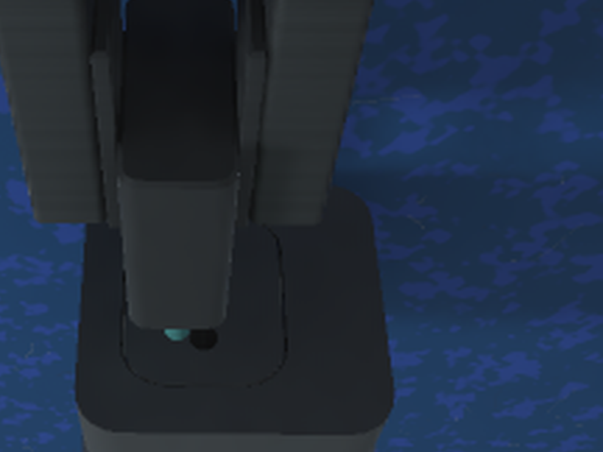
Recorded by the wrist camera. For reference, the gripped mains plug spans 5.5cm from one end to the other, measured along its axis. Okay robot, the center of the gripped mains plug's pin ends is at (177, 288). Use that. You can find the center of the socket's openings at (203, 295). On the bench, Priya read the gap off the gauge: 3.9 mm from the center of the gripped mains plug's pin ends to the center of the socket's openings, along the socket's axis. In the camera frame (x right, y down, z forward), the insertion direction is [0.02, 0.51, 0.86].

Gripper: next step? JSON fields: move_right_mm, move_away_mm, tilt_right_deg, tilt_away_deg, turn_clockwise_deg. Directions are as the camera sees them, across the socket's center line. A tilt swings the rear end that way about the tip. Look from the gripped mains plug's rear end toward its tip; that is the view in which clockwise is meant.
{"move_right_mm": 5.1, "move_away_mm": 0.9, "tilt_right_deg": 0, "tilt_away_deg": 0, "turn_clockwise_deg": 0}
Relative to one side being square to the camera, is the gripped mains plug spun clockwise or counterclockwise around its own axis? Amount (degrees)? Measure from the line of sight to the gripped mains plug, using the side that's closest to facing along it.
0°
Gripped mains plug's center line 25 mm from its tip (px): (177, 209)
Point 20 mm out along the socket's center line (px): (206, 236)
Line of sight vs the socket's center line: 32°
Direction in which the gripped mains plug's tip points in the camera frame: [0.02, 0.51, 0.86]
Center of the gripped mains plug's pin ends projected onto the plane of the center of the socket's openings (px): (177, 299)
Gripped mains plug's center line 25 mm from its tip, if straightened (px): (177, 209)
